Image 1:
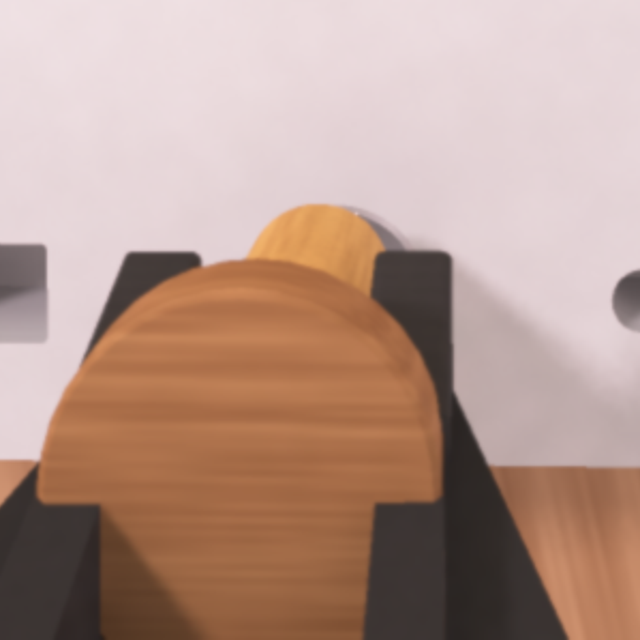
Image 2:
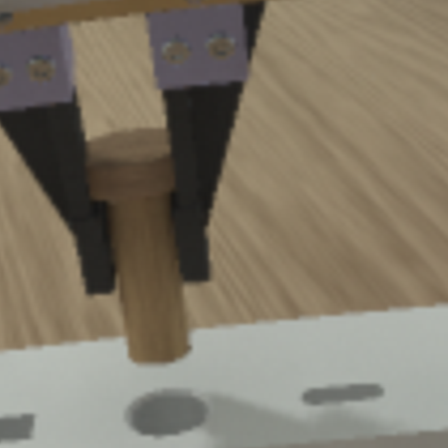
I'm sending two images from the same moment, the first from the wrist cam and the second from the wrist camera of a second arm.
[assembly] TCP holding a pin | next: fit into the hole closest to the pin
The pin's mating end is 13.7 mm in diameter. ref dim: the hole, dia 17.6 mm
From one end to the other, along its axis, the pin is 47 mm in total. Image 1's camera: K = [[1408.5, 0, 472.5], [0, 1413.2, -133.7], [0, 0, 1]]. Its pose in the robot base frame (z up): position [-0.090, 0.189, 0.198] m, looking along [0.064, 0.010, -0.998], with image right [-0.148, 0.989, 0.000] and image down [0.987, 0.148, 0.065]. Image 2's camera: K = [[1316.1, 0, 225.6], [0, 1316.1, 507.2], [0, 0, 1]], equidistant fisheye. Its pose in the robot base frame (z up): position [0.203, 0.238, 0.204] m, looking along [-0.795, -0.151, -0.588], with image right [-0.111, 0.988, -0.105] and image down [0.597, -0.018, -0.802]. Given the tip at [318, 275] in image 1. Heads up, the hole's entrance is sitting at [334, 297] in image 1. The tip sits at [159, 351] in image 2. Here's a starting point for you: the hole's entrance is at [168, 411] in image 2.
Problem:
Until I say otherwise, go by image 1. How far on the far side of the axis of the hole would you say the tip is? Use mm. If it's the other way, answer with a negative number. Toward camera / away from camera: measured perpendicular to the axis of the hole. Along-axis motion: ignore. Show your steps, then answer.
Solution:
Image 1: tip at [318, 275], hole at [334, 297]
Image 2: tip at [159, 351], hole at [168, 411]
Let g be the gap along the axis, d the offset away from image 1's camera, and s the offset to the right in image 1
s ≈ -2.2 mm
In image 1 it looks -1.6 mm out along the axis: 0.36 g + 0.93 d + 0.02 s = -1.6
In image 2 it looks 13.2 mm out along the axis: 0.85 g - 0.49 d - 0.18 s = 13.2
Solving: g = 11.5 mm, d = -6.1 mm
Answer: -6.1
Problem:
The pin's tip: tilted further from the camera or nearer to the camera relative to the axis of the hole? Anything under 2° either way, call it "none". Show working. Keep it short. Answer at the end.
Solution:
If it were straight, the pin would be seen about 21° from end-on
It's seen about 17° from end-on
Its back end leans 21 - 17 = 4° nearer to the camera, so its tip points further from the camera
Answer: further
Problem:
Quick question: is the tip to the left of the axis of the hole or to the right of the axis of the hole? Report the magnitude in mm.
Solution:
2.2 mm left
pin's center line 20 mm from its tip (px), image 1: [291, 347]
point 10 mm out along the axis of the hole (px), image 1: [324, 335]
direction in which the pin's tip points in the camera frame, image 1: [0.00, 0.00, 1.00]
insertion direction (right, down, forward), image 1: [0.00, -0.06, 1.00]
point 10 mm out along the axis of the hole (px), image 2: [162, 371]
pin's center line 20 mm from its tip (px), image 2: [147, 266]
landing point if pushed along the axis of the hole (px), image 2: [166, 396]
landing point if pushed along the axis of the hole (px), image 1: [330, 236]
